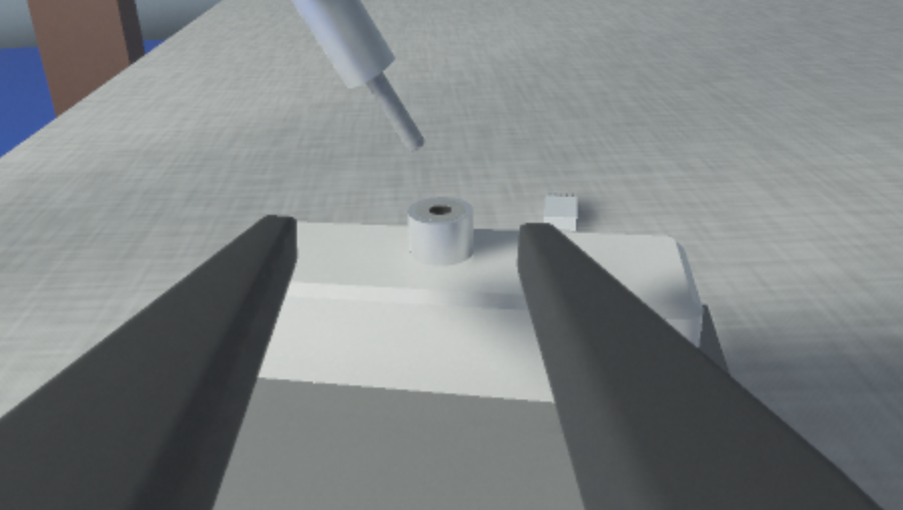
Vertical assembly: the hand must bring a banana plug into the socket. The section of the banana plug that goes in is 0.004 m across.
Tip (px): (417, 147)
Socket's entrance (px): (440, 210)
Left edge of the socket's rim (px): (428, 210)
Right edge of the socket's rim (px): (451, 209)
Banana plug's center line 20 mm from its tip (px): (365, 63)
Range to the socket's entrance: 15.0 cm
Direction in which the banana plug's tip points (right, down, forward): [0.51, 0.78, 0.36]
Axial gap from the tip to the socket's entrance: 11.5 mm
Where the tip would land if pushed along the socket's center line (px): (420, 199)

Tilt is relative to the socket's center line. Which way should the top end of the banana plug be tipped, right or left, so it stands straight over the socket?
It should be tipped right.

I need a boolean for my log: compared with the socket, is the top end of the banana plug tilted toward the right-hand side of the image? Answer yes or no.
no

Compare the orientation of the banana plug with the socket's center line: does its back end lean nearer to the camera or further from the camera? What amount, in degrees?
Nearer, 2°

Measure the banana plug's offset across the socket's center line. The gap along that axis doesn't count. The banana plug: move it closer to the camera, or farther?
Closer
